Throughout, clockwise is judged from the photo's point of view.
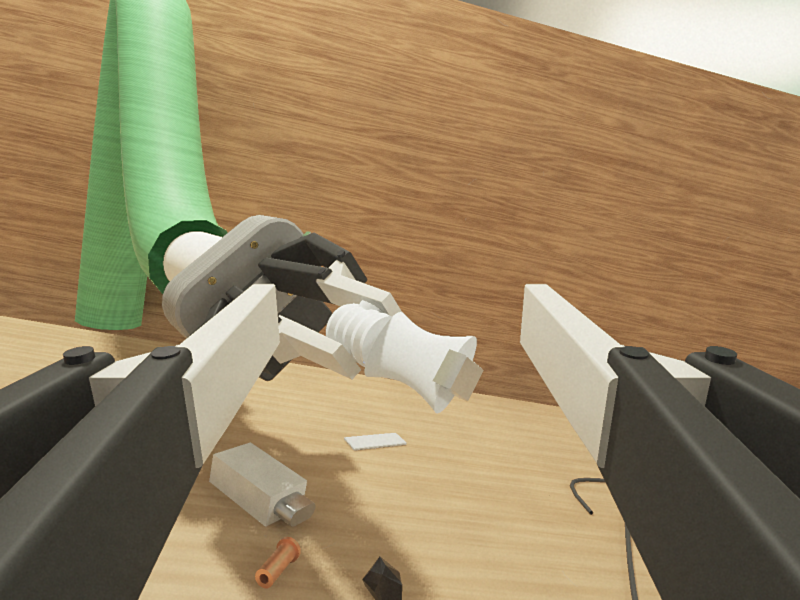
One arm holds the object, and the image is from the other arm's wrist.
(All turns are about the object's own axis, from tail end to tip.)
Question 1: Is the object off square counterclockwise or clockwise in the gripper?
Counterclockwise
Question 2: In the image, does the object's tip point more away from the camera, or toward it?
Toward
